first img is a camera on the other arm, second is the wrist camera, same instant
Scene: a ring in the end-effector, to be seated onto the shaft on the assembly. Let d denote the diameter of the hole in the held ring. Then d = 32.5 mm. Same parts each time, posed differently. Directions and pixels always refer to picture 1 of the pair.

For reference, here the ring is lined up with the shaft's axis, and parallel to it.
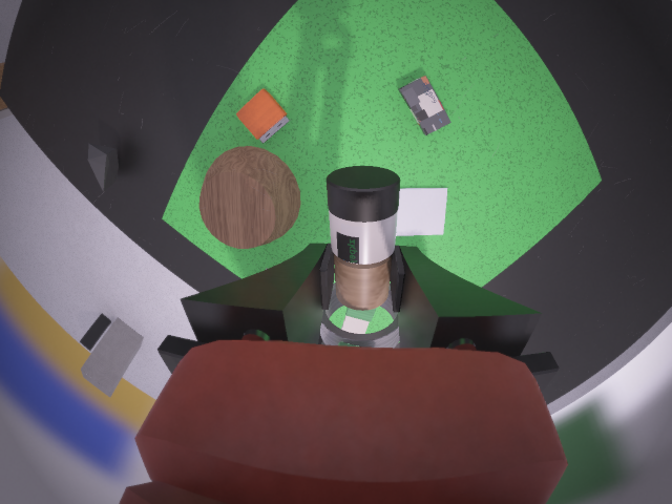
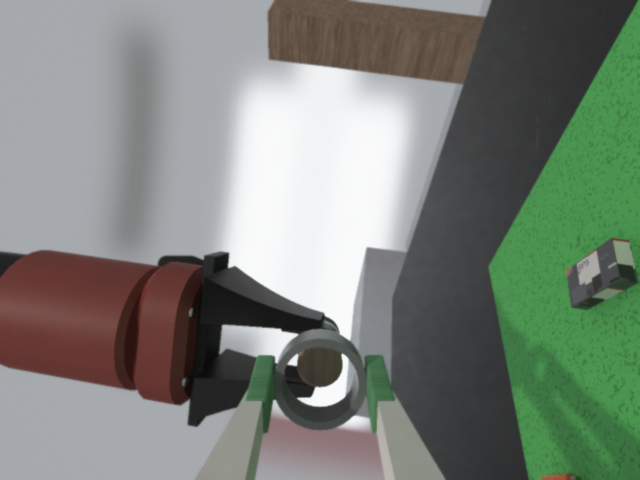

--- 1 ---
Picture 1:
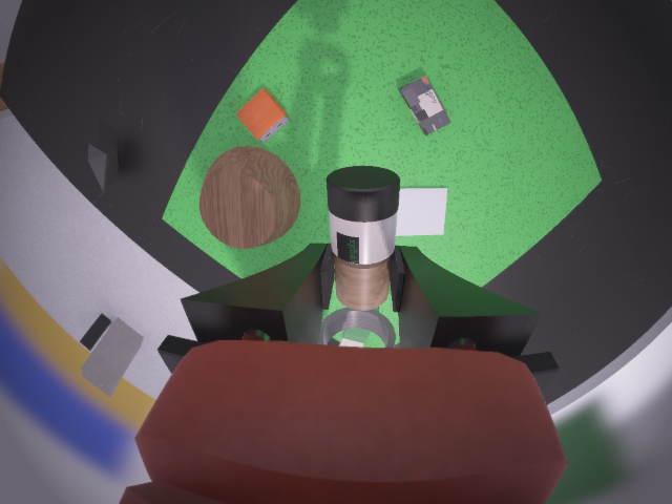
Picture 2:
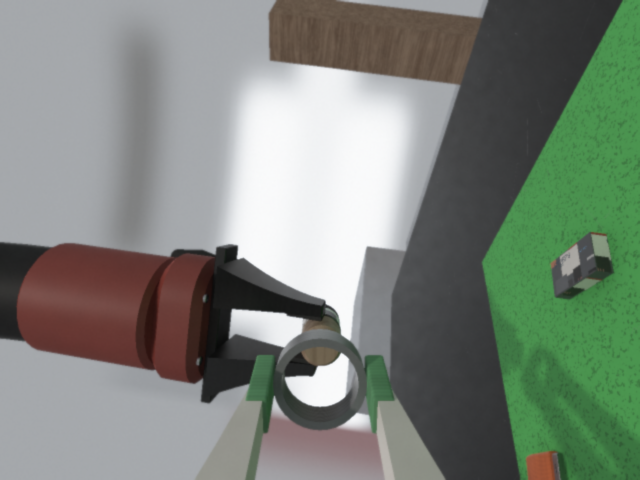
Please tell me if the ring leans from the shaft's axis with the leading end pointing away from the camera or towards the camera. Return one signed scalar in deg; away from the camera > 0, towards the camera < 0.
0

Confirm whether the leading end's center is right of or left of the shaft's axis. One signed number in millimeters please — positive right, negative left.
-2.5

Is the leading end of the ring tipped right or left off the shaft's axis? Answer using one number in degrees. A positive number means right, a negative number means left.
0

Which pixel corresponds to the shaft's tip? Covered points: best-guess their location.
x=362, y=294

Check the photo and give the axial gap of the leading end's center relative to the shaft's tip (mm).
27.5

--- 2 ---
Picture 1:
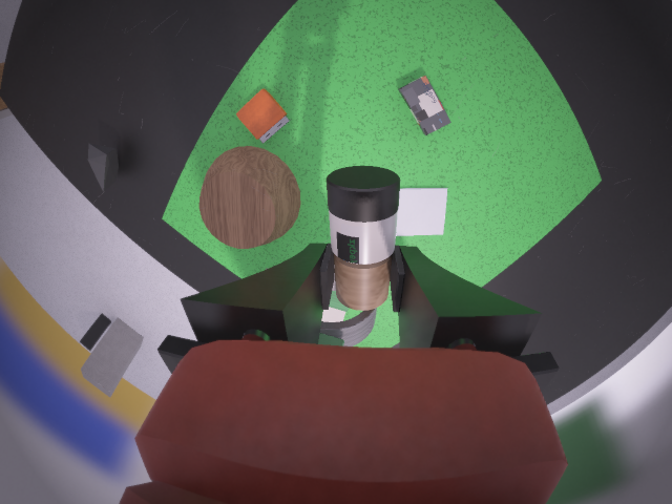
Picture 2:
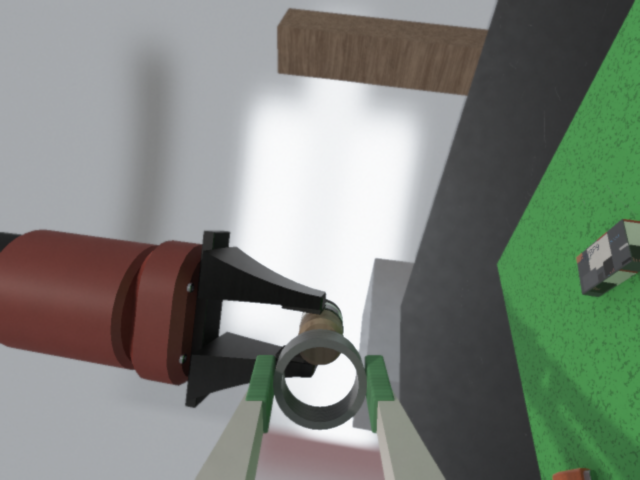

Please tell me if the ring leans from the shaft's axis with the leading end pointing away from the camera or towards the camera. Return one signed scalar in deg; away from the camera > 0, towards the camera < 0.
-2

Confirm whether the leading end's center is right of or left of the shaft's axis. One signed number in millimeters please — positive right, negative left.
-12.5

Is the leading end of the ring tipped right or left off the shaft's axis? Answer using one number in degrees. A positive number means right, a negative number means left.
2

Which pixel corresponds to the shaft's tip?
x=362, y=294

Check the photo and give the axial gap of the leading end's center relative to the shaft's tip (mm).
0.9

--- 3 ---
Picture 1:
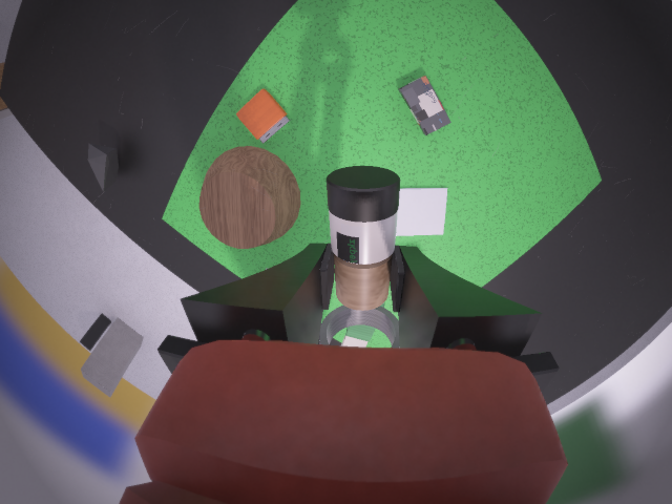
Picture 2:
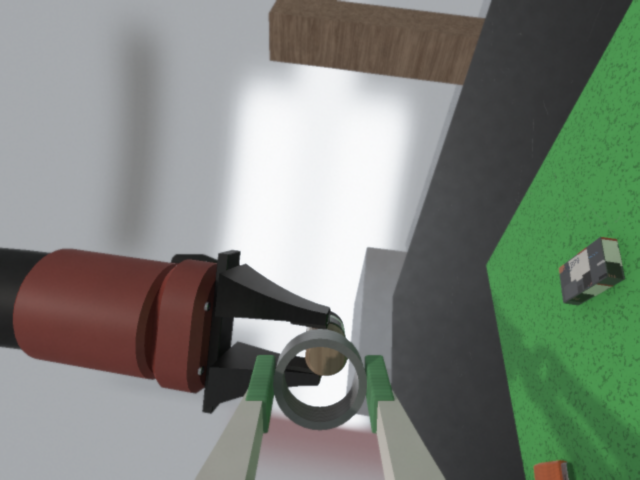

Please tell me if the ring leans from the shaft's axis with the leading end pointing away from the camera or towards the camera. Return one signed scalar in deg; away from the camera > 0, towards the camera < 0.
0

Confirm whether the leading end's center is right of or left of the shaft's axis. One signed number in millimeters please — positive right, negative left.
-0.1

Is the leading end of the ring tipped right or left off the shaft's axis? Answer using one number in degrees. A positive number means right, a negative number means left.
0

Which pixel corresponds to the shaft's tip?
x=362, y=294

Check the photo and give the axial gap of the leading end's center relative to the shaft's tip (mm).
21.2

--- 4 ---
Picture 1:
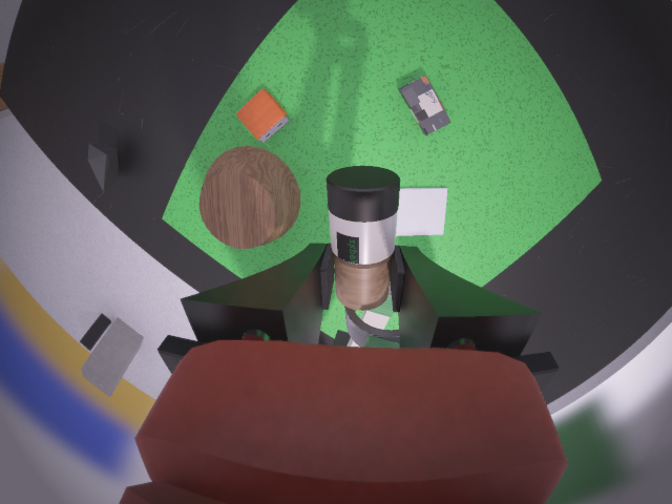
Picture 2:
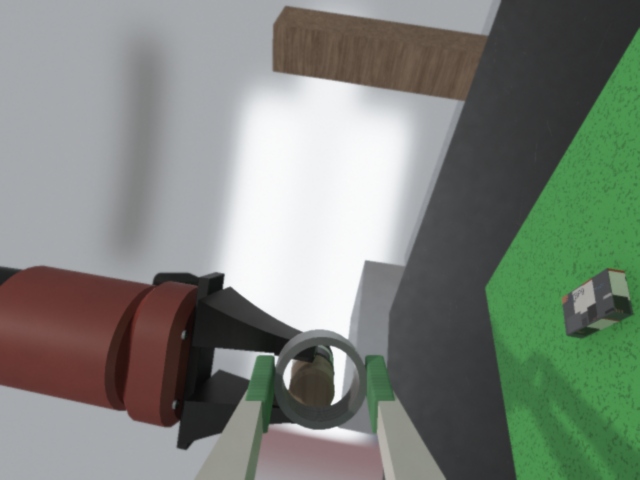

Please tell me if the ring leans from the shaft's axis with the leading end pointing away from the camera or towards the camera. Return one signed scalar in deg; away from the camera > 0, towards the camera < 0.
-4

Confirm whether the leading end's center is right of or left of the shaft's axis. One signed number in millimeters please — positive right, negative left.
11.8

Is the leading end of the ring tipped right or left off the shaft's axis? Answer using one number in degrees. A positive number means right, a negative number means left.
-1

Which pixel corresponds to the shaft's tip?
x=362, y=294

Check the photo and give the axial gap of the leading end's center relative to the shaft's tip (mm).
4.4

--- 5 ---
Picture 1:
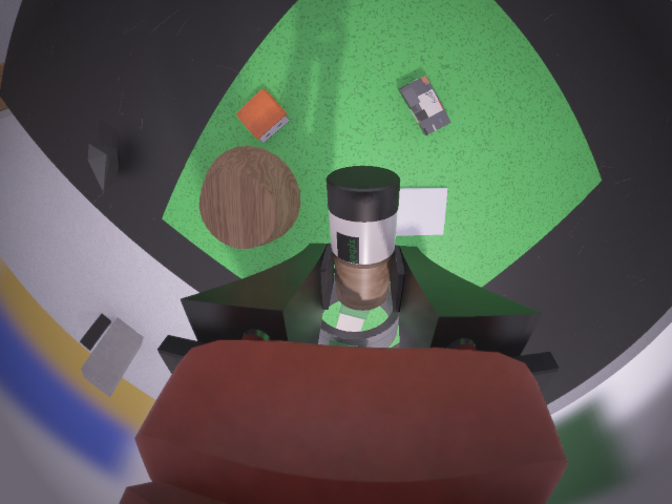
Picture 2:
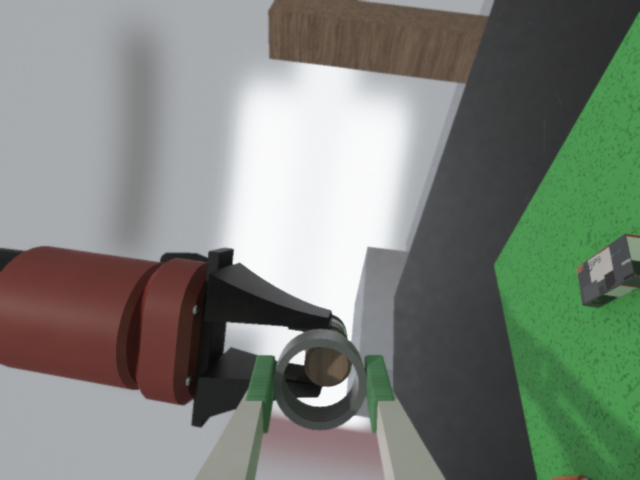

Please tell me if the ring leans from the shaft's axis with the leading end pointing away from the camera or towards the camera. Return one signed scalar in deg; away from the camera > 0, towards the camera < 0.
0

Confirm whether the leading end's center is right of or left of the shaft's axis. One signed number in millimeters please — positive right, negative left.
-3.1

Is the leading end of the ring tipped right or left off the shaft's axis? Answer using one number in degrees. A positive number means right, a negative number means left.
0

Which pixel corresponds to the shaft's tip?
x=362, y=294

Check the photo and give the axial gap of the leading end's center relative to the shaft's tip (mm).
0.6
